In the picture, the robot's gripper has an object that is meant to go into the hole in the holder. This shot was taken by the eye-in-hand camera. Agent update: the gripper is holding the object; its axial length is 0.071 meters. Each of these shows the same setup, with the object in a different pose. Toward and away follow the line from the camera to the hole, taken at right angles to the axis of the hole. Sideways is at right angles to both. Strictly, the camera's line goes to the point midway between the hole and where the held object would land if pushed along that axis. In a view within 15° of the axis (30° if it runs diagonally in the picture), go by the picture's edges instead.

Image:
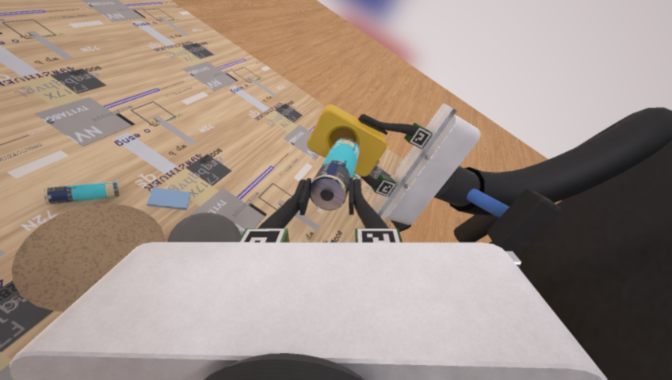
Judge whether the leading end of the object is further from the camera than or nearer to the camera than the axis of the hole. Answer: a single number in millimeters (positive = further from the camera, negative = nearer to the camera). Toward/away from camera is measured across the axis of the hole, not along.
4
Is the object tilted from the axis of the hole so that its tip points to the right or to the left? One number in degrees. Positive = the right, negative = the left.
7
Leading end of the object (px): (345, 151)
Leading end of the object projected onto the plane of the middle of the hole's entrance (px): (346, 148)
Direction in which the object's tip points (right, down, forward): [0.17, -0.44, 0.88]

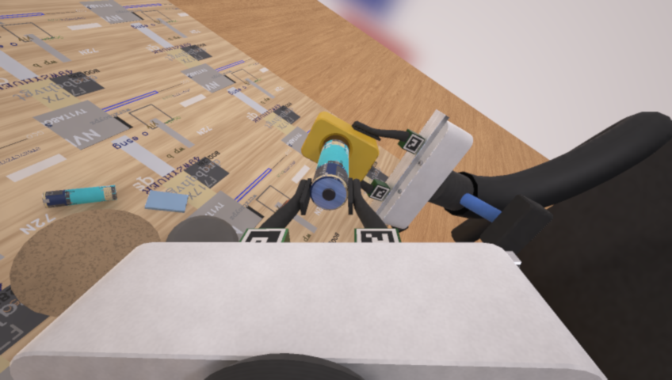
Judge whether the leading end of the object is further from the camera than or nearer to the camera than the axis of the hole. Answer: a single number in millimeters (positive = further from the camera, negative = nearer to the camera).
0
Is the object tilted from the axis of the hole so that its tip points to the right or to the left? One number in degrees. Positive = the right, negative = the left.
0
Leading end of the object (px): (335, 152)
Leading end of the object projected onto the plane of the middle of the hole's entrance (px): (335, 149)
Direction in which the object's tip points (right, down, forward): [0.04, -0.42, 0.90]

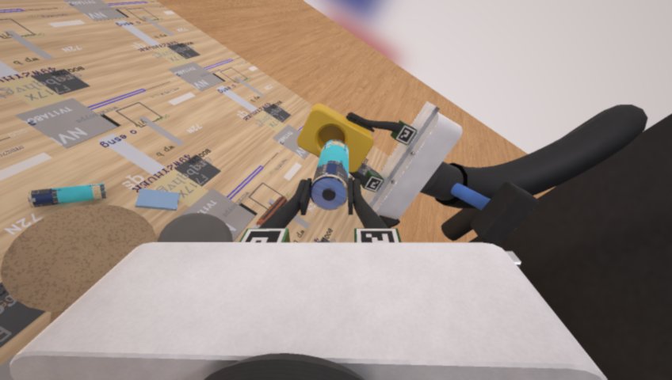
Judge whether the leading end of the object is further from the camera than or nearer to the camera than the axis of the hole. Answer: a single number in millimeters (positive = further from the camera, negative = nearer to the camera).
6
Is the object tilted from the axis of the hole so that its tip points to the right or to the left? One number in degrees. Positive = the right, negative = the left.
2
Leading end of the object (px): (335, 152)
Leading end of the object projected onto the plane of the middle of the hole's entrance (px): (335, 146)
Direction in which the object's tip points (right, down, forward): [0.04, -0.42, 0.90]

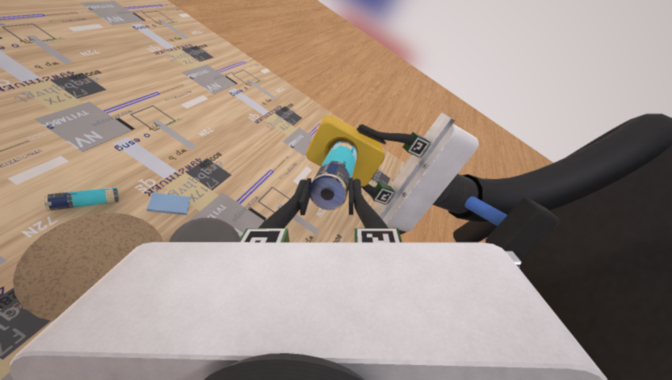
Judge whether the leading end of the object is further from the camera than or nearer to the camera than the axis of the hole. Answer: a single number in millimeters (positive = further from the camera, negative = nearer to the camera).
-1
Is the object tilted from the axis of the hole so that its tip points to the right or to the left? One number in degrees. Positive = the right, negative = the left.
6
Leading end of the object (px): (343, 154)
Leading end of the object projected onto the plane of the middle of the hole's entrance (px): (343, 152)
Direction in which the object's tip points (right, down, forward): [0.15, -0.40, 0.90]

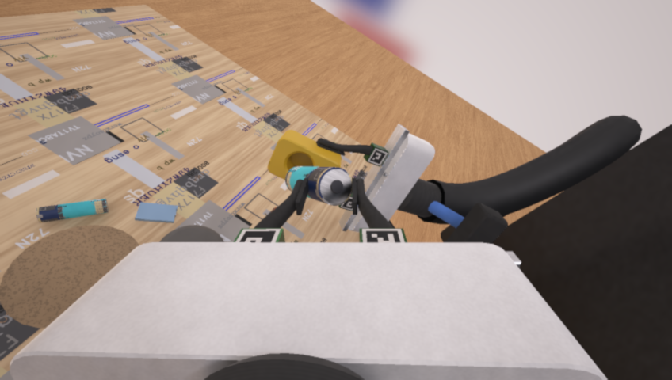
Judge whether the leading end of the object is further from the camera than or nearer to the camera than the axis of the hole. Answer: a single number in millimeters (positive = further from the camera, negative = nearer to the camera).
0
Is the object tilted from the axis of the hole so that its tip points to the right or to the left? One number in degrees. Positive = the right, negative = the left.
-16
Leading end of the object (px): (298, 179)
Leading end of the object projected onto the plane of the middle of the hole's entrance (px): (303, 168)
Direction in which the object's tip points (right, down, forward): [-0.42, -0.06, 0.91]

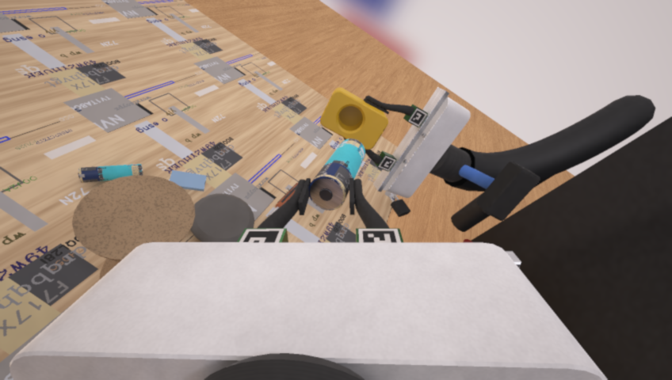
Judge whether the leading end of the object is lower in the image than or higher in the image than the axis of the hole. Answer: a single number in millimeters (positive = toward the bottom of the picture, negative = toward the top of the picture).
14
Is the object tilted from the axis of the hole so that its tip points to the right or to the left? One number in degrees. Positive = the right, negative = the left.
12
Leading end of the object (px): (351, 151)
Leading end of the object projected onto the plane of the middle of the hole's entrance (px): (351, 134)
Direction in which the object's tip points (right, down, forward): [0.25, -0.43, 0.87]
